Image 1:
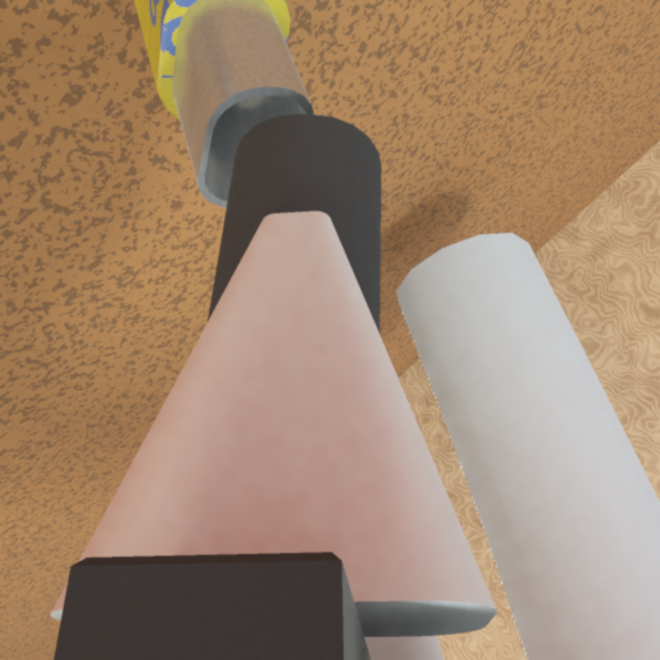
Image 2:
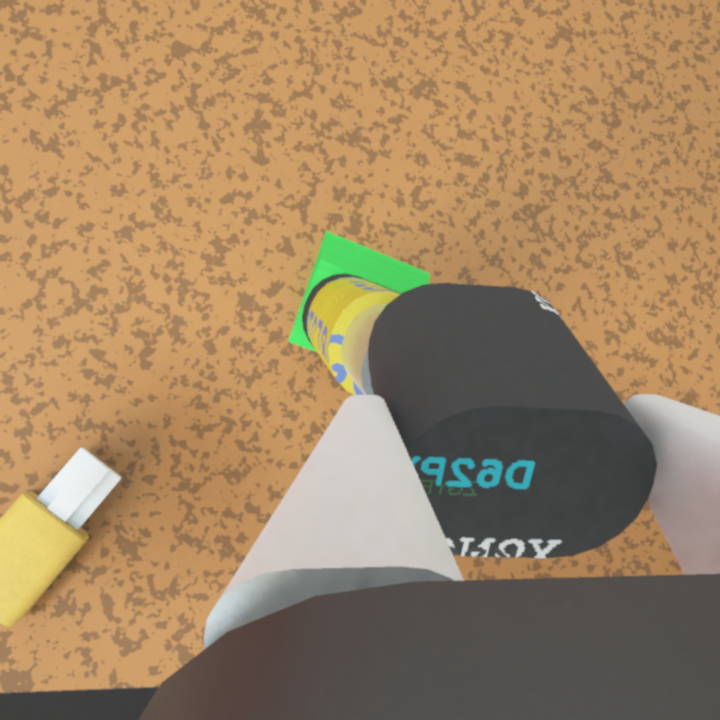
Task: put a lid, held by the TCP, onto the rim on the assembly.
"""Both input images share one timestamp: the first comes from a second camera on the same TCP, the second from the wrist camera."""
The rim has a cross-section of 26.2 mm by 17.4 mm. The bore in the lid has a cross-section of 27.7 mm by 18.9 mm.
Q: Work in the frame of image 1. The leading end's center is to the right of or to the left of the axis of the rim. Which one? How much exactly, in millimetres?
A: 6.4 mm right
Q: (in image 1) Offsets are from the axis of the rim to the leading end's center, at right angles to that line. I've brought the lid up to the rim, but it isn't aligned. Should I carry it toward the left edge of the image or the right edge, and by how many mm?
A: The left edge, 6.4 mm
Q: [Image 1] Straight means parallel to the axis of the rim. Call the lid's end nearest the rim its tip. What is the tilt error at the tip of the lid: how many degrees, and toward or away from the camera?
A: 6.4° away from the camera
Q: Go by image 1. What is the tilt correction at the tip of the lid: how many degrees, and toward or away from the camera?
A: 6.4° toward the camera
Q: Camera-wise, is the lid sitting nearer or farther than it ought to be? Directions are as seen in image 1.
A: farther
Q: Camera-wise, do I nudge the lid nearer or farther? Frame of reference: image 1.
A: nearer
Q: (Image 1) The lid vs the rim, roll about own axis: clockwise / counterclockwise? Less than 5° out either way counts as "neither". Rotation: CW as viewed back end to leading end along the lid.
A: counterclockwise
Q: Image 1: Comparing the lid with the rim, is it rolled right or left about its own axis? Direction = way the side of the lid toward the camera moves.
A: left
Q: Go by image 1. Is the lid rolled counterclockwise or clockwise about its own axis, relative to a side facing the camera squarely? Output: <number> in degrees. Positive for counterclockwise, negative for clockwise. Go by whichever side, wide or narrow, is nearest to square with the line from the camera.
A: 6.5
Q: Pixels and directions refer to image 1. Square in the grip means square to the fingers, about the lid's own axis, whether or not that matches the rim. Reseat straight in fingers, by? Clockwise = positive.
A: -2.7°
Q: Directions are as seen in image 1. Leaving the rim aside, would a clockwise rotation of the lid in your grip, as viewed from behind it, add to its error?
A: Yes
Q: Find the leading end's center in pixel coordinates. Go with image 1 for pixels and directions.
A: (310, 190)
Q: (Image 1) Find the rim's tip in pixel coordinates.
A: (255, 153)
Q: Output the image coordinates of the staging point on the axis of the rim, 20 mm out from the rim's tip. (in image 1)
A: (287, 250)
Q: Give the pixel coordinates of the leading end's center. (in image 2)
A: (465, 348)
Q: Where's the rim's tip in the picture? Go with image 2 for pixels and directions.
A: (436, 379)
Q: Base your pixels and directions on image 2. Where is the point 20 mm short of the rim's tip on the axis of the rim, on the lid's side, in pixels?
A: (473, 407)
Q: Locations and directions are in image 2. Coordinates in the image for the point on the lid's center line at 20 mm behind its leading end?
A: (496, 420)
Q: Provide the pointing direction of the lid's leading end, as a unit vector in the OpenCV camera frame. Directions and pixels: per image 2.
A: [-0.07, -0.49, 0.87]
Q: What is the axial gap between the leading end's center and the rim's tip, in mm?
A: 8.6
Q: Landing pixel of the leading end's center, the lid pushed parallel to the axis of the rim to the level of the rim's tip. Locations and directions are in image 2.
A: (450, 340)
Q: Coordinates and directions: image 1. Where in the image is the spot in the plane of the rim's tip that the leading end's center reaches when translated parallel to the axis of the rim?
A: (295, 151)
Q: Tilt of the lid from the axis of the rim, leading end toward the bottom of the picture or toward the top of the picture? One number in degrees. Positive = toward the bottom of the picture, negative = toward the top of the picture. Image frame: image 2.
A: -19.4
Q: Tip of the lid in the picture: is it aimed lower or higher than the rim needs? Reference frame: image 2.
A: higher
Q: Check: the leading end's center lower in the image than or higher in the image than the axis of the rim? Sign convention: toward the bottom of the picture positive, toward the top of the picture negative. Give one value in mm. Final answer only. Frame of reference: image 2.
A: -6.6
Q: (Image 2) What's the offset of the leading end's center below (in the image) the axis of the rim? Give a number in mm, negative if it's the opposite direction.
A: -6.6
